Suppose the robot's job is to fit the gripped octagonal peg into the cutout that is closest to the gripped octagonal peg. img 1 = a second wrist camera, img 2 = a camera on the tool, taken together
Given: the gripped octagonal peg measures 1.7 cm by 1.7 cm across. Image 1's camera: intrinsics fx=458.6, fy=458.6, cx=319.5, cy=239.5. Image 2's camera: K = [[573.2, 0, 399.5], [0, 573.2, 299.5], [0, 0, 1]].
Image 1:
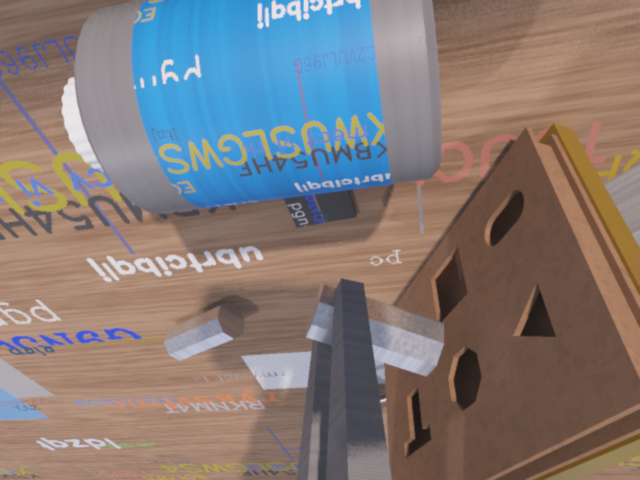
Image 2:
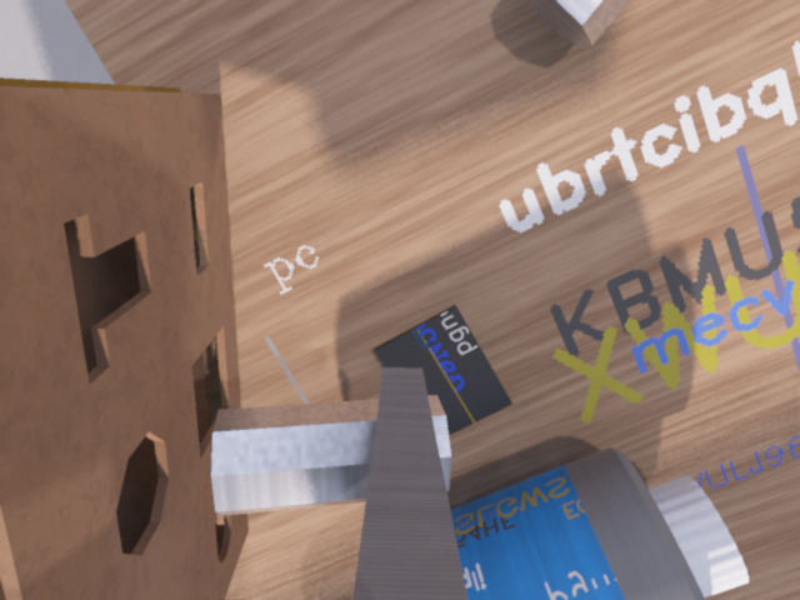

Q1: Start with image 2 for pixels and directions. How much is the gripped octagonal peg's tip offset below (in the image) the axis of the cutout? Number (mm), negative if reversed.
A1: -5.2
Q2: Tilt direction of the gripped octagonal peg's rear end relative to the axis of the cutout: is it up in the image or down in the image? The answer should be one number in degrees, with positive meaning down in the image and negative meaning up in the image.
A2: -6
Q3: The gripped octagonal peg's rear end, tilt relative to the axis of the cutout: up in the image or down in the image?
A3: up
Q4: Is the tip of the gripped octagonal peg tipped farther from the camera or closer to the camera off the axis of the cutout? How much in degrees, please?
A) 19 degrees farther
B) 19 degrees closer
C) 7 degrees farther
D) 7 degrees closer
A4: D
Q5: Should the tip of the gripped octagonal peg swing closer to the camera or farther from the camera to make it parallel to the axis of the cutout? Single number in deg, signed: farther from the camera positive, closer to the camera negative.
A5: 7
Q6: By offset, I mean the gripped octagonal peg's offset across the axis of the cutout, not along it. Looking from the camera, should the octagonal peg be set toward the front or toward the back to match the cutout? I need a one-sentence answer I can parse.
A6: It should be set toward the front.
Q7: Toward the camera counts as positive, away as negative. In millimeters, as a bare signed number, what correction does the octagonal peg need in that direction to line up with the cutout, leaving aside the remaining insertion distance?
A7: 6.7
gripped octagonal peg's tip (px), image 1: (431, 347)
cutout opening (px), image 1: (463, 377)
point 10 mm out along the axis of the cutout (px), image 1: (434, 372)
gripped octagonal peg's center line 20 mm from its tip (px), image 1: (372, 327)
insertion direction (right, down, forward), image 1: [0.96, 0.22, 0.17]
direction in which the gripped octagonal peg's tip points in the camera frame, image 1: [0.95, 0.32, 0.05]
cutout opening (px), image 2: (145, 493)
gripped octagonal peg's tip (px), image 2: (220, 462)
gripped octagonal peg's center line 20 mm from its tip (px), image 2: (335, 453)
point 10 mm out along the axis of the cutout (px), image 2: (207, 495)
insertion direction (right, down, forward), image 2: [-1.00, -0.03, -0.01]
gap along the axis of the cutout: 9.5 mm
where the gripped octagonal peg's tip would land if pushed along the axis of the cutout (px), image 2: (165, 460)
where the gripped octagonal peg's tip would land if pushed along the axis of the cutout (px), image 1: (459, 352)
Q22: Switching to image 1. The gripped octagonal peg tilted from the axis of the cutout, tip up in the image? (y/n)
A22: no
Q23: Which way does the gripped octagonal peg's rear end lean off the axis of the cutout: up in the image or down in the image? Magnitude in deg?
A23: 7 degrees up
